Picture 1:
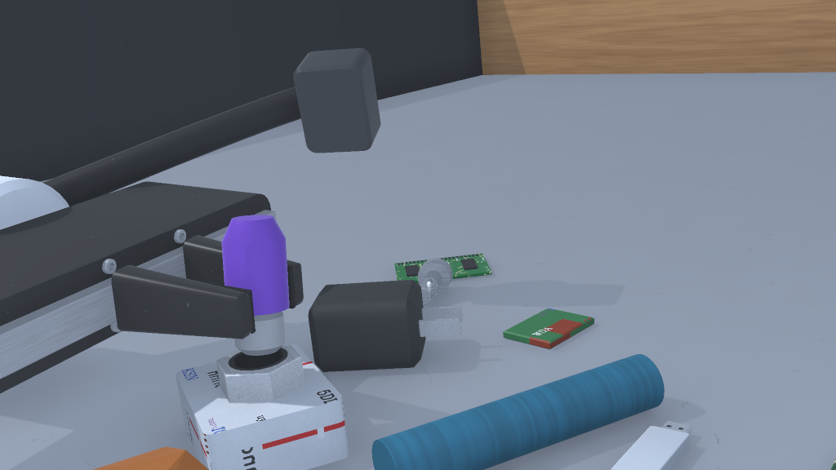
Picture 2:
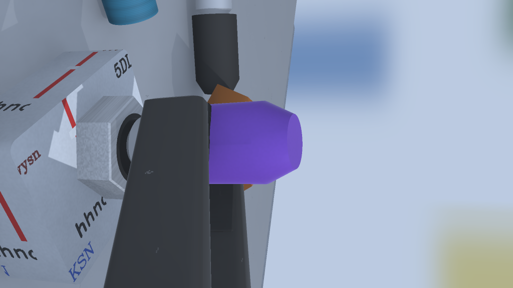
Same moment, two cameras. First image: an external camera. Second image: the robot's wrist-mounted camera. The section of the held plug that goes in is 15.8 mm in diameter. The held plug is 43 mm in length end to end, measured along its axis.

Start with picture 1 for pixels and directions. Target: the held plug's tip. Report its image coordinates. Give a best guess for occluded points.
[260, 350]

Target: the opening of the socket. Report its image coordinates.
[258, 358]

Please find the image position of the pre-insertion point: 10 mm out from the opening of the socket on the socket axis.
[253, 329]

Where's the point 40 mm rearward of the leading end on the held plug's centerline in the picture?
[253, 227]

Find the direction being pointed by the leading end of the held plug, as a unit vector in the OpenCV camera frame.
[0.03, 0.99, 0.16]

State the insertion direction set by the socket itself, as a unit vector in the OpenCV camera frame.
[0.10, 0.96, 0.27]

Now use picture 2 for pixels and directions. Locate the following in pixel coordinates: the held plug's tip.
[139, 146]

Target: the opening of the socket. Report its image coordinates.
[135, 148]

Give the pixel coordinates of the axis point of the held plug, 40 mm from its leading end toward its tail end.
[282, 141]

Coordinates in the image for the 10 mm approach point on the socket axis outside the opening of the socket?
[169, 148]

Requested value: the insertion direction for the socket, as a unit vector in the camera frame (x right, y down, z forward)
[-0.97, -0.01, 0.23]

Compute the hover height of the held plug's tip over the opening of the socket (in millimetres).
2.0 mm

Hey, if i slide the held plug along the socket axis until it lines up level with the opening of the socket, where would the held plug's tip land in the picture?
[132, 146]

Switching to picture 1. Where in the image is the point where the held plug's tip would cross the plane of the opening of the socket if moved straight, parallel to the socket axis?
[261, 356]

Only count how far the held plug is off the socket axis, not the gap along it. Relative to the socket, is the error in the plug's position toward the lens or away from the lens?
Away from the lens

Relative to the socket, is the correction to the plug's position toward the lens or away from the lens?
Toward the lens

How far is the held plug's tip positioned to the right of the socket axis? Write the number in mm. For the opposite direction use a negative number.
1.1

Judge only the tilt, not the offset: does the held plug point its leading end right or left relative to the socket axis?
Left

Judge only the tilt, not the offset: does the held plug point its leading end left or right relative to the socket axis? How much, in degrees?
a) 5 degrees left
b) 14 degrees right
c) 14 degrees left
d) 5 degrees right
a

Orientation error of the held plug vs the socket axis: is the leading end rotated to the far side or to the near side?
Near side
